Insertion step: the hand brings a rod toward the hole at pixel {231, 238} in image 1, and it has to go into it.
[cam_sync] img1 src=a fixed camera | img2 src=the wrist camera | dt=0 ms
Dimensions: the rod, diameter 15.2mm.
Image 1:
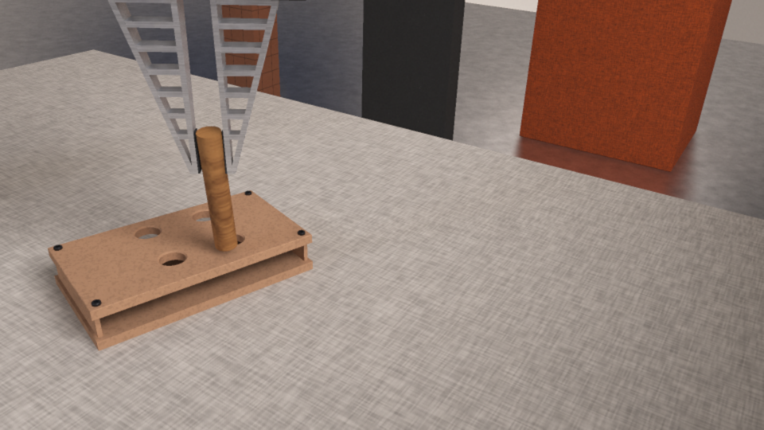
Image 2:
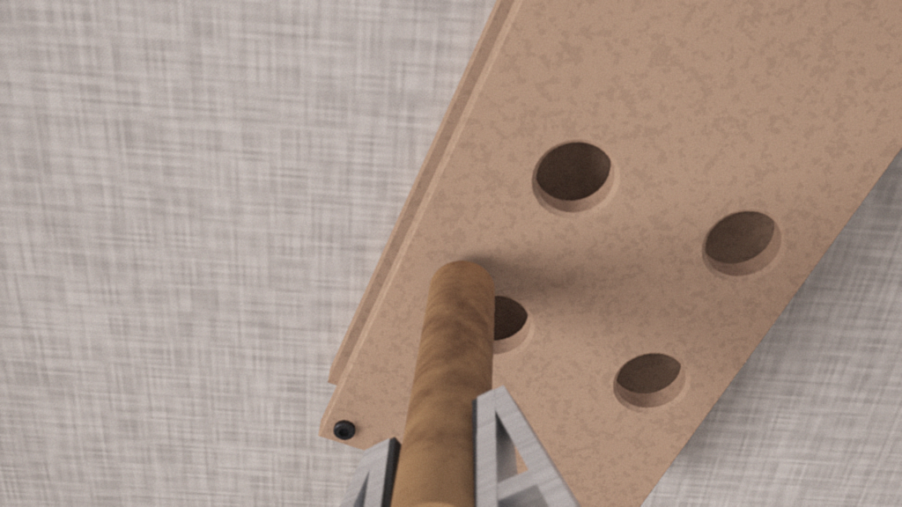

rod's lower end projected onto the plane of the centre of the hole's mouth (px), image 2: [461, 278]
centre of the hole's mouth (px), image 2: [494, 327]
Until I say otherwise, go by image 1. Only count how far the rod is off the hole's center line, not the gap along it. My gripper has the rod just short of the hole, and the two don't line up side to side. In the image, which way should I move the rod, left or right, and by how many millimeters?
Right, 3.6 mm
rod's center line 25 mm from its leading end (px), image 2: [456, 342]
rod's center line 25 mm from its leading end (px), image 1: [221, 214]
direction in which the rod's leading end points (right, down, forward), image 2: [0.06, -0.40, 0.91]
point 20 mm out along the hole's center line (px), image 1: [228, 214]
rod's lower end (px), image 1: [226, 244]
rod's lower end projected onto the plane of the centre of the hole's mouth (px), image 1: [226, 250]
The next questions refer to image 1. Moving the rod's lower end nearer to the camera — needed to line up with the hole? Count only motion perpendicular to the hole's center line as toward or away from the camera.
no
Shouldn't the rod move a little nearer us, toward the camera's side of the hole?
No
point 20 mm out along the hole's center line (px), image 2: [497, 379]
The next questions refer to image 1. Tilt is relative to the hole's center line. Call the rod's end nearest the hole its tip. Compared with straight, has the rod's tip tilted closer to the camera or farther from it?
Farther from the camera.
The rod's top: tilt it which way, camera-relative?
Away from the camera.
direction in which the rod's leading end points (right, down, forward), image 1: [-0.02, 0.81, 0.59]
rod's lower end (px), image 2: [462, 290]
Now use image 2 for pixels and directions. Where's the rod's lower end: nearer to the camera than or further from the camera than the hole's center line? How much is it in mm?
nearer, 14.5 mm
